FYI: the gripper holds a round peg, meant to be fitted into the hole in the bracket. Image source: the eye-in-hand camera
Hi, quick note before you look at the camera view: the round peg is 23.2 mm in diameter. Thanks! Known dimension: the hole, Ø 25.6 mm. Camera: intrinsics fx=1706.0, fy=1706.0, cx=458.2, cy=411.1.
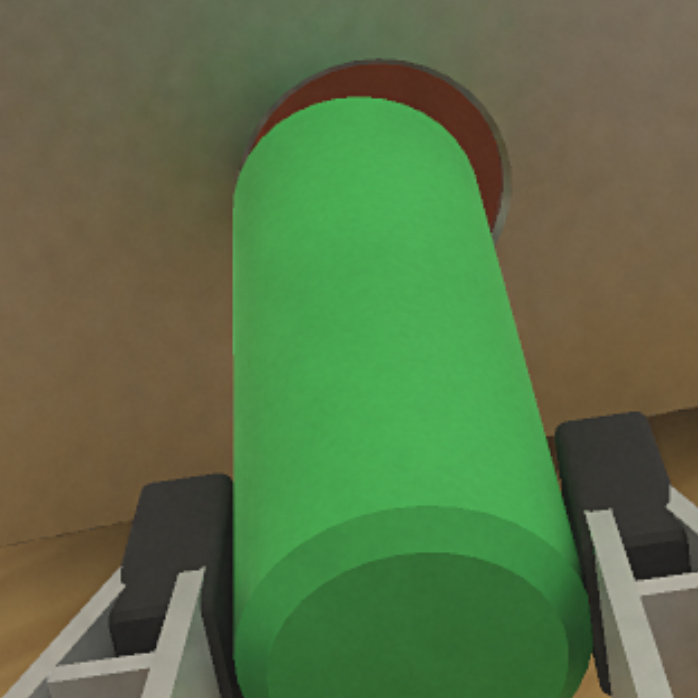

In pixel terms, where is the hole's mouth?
(375, 193)
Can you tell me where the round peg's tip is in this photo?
(355, 202)
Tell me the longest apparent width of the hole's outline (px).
262 px
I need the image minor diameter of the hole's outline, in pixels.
243 px
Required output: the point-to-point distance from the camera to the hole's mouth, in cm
16.7 cm
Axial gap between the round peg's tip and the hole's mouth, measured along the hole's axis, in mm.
3.5 mm
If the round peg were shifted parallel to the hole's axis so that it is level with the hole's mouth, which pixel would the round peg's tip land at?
(351, 189)
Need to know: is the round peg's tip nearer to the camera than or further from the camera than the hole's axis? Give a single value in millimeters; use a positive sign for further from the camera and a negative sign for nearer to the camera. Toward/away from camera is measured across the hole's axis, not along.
-1.2
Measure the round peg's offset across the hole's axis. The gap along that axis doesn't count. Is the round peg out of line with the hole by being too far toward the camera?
Yes
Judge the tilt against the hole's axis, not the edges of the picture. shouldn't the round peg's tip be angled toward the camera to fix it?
no
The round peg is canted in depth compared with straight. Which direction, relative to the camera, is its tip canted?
Toward the camera
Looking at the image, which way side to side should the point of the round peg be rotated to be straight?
Left
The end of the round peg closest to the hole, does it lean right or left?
It leans right.
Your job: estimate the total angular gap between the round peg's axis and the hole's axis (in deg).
6 deg
